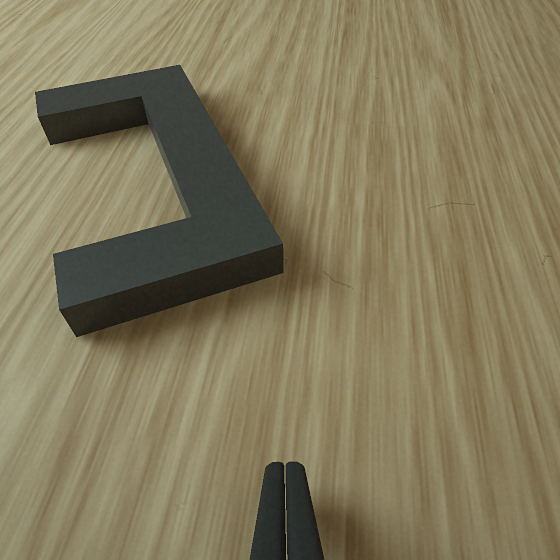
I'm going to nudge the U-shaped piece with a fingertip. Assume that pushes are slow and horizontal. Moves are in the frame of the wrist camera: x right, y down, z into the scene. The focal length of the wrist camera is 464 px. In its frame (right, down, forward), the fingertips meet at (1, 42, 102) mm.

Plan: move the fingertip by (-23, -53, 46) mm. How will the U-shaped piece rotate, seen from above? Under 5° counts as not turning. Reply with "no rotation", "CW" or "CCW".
no rotation

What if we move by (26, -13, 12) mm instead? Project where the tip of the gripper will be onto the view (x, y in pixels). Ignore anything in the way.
(392, 397)

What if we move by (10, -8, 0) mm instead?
(331, 437)
